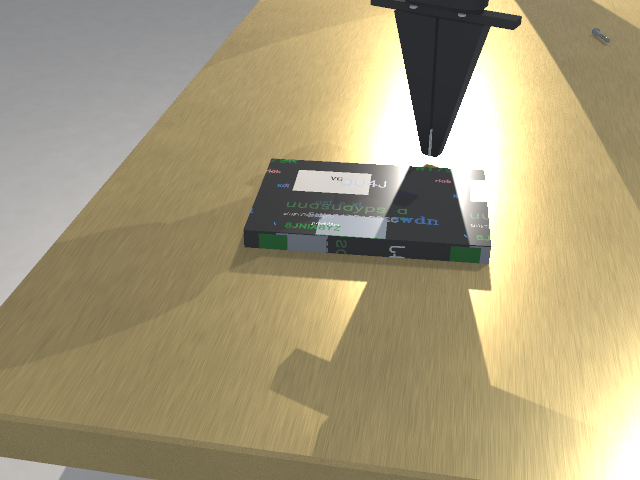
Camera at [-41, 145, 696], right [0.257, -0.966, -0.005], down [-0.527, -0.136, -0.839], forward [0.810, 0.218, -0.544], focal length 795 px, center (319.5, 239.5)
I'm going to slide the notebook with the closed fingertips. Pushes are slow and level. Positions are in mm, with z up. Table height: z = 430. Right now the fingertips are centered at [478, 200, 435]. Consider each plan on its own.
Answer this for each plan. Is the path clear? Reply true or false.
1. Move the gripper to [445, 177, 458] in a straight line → true
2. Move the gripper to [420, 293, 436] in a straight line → false
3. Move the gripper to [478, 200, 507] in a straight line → true
